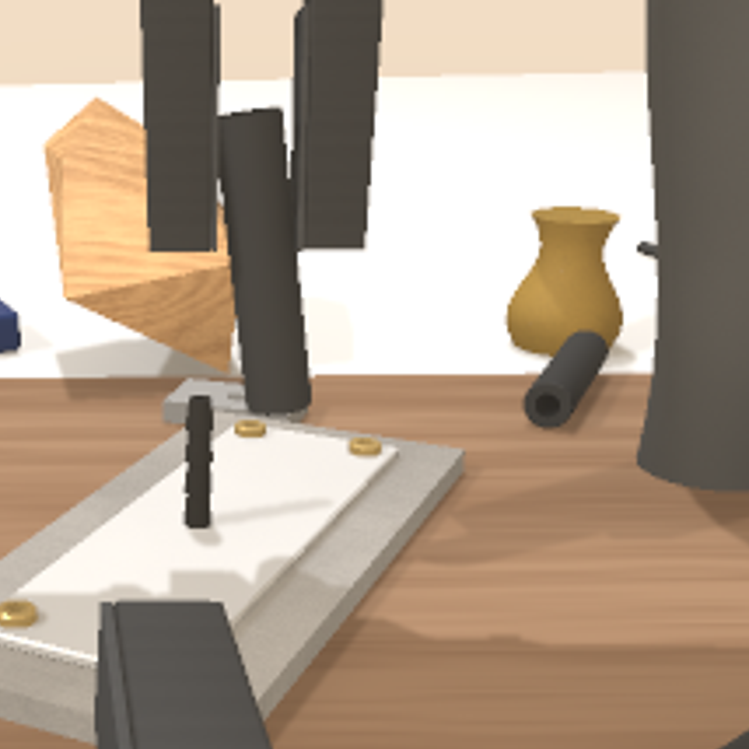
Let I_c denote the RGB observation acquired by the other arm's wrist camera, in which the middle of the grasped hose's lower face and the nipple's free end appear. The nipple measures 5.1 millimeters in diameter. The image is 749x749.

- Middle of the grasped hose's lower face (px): [279, 406]
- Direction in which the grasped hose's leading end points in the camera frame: [0.15, 0.94, 0.30]
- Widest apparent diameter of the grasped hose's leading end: 66 px
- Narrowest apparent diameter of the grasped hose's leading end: 18 px
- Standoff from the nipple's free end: 2.1 mm
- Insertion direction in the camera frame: [0.01, 0.93, 0.37]
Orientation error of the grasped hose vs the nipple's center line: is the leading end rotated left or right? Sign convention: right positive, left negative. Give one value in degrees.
8
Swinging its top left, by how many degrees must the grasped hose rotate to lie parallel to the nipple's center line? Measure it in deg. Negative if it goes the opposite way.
-8
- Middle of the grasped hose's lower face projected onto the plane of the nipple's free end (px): [278, 418]
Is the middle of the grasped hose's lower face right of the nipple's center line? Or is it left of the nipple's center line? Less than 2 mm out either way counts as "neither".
Right
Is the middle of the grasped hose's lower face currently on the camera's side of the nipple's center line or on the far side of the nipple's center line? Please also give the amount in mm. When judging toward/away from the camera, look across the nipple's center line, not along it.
Camera's side, 9.6 mm
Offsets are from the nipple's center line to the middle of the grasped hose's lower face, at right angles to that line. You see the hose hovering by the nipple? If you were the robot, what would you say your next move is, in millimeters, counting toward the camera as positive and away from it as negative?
-9.6 mm
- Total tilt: 9 deg
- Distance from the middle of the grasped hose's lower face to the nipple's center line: 16.4 mm
